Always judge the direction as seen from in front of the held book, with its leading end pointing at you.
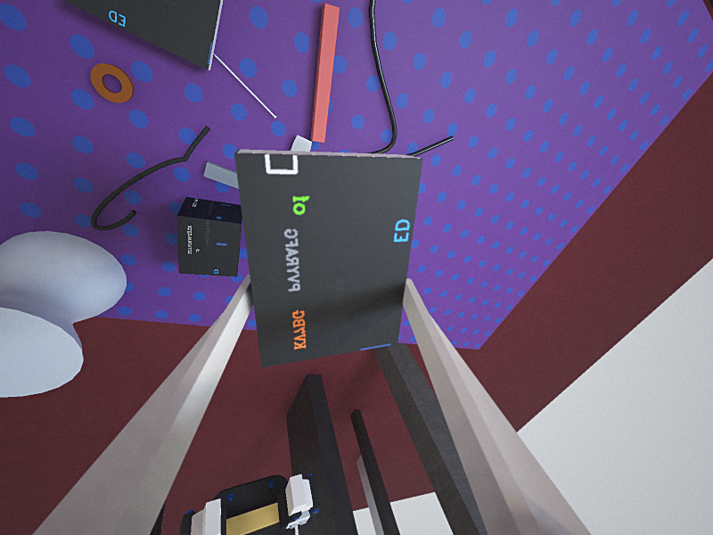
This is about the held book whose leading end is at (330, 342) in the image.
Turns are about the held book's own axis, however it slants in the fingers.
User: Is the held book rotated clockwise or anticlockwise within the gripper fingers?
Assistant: Clockwise
